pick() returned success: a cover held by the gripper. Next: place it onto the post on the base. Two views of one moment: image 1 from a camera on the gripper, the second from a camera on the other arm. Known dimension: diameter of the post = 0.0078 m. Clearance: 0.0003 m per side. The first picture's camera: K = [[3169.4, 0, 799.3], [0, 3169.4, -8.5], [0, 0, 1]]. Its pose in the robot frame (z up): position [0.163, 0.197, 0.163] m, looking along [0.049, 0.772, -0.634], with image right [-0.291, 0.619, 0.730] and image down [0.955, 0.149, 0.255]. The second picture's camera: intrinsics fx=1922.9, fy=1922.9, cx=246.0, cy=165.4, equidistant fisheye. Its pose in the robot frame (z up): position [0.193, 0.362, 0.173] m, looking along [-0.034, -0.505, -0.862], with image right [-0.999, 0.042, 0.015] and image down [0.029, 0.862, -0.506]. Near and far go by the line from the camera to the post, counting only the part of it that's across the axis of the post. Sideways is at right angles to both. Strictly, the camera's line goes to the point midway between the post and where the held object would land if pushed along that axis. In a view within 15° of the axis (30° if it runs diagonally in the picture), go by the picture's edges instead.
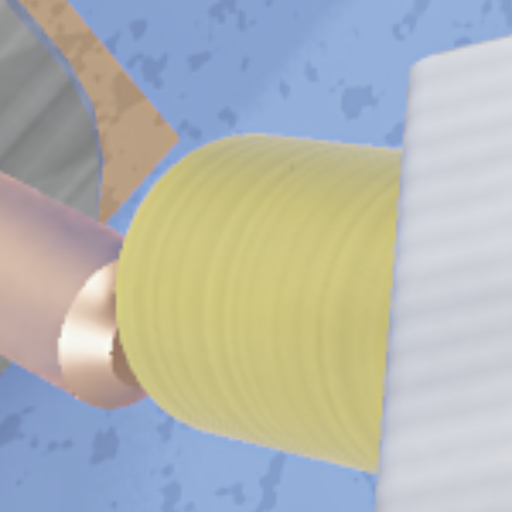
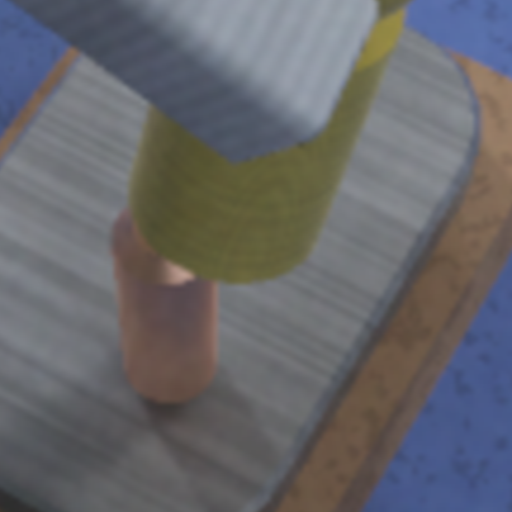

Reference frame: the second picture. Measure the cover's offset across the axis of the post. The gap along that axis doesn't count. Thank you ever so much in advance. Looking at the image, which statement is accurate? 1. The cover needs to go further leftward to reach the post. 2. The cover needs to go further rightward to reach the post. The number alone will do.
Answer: 1
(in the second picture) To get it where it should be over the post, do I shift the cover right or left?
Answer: left
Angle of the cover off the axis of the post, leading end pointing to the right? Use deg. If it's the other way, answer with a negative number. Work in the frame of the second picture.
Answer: -11.7
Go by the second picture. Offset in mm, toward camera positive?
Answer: 1 mm
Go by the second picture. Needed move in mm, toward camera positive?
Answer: -1 mm
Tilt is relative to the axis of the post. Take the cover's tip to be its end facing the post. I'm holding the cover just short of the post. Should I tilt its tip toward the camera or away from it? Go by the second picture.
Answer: Away from the camera.
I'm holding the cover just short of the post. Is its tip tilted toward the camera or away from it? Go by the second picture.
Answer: Toward the camera.
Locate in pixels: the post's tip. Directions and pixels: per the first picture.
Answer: (149,342)
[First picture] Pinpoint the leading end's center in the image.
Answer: (246,283)
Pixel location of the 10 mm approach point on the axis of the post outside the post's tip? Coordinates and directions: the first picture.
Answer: (283,414)
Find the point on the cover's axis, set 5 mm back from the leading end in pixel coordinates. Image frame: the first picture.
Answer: (306,294)
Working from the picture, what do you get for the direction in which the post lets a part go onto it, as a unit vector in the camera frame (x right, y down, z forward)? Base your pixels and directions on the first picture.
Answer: [-0.73, -0.26, 0.63]
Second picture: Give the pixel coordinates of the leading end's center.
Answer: (224,205)
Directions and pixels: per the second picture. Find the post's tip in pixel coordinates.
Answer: (163,226)
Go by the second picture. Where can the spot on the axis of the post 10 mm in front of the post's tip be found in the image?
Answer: (160,156)
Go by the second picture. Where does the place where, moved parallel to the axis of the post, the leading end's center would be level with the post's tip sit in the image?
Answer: (224,234)
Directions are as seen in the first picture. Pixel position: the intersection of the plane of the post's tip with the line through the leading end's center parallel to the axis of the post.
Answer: (189,255)
